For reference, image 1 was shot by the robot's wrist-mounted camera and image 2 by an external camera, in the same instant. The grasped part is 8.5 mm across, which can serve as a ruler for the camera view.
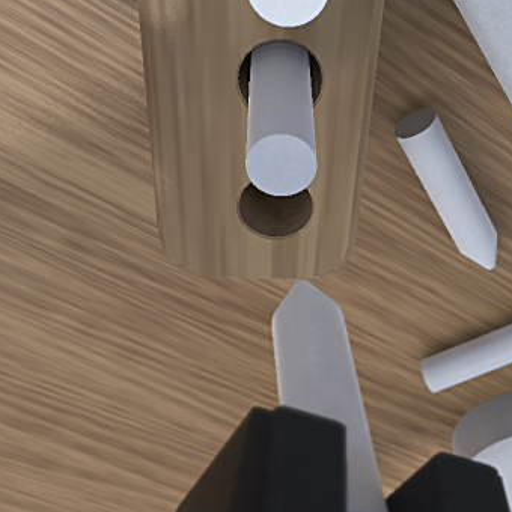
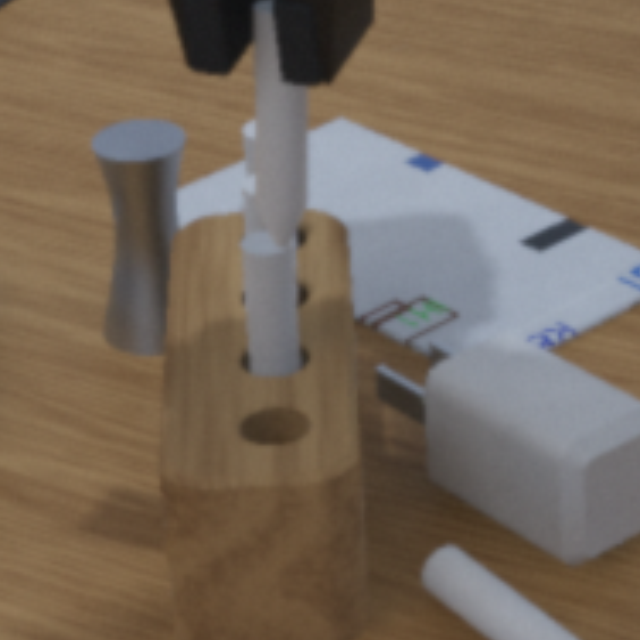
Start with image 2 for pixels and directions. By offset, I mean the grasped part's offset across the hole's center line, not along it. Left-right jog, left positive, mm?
3.2 mm

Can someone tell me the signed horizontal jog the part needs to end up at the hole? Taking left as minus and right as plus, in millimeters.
-3.2 mm

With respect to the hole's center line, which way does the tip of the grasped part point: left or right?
Left

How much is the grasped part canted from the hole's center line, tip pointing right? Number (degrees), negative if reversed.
-4

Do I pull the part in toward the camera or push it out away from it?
Pull it in toward the camera, 7.8 mm.

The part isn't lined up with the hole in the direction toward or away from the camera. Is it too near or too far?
Too far

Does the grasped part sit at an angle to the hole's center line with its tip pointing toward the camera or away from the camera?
Toward

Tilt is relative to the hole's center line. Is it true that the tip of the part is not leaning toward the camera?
No

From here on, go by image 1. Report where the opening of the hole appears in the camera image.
(276, 208)

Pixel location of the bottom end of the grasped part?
(301, 286)

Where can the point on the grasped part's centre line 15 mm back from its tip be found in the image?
(314, 362)

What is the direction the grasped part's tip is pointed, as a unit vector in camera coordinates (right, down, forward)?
[-0.12, -0.59, 0.80]

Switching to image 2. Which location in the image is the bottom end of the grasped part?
(282, 245)

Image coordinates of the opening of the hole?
(275, 424)

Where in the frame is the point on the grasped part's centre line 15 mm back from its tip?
(281, 157)

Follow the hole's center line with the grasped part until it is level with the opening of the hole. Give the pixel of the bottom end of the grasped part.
(293, 398)

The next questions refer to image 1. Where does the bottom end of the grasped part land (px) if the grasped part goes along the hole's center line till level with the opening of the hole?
(297, 165)

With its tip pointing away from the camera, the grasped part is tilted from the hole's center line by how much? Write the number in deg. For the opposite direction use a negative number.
6

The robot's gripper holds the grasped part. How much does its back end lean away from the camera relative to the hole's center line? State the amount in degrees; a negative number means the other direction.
-6
